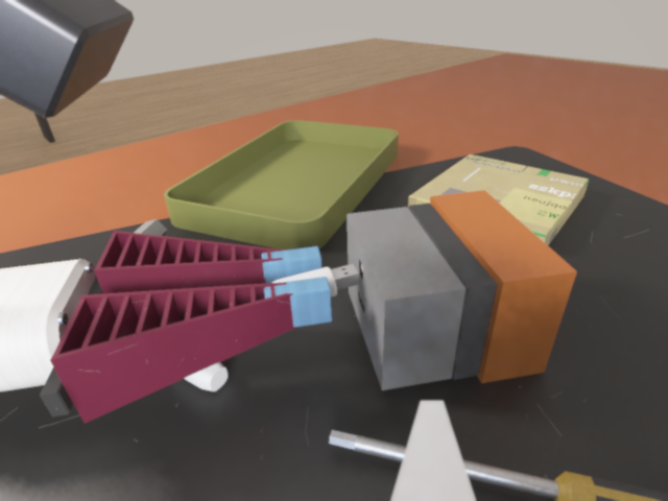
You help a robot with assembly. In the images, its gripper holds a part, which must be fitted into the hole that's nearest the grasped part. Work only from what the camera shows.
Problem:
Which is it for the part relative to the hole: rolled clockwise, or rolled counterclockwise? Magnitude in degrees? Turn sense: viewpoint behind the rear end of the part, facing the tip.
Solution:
Can't tell exactly from this view: probably between 11 degrees clockwise and 18 degrees counterclockwise. I'd look again from closer, or from another side.
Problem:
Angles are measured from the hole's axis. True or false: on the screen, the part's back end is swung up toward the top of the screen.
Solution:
False
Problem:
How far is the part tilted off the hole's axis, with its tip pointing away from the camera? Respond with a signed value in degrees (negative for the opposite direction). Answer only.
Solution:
4
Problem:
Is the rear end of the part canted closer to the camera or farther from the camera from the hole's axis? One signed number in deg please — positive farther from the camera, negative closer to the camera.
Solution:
-4
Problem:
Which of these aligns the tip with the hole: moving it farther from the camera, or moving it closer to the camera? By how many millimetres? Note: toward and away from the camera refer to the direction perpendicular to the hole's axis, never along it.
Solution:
Hard to tell from this view: probably between 3.0 mm closer and 8.0 mm farther. A closer look or another angle would help.
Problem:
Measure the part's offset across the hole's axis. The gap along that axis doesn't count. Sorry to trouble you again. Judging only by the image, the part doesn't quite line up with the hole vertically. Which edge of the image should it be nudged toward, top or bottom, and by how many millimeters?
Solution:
Top, 1.9 mm
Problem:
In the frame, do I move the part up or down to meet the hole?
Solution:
up
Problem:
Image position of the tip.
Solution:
[357, 274]
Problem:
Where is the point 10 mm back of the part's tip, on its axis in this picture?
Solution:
[336, 280]
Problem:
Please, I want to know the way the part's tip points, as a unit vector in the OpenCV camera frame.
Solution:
[0.95, -0.24, 0.20]
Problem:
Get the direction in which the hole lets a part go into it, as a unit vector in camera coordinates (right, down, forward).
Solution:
[0.98, -0.13, 0.13]
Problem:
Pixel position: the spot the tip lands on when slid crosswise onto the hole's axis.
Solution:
[357, 270]
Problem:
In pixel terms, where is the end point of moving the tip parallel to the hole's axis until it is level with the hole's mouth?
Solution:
[361, 274]
